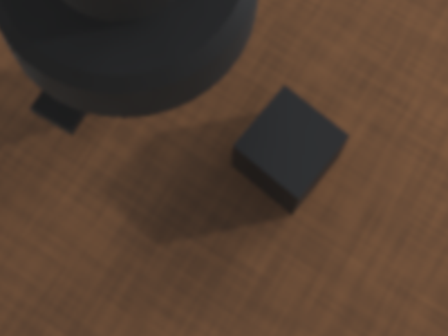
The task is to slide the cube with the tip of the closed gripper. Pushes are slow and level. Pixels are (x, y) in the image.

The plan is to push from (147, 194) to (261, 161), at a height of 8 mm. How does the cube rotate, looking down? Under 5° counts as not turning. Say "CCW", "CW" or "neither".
CW
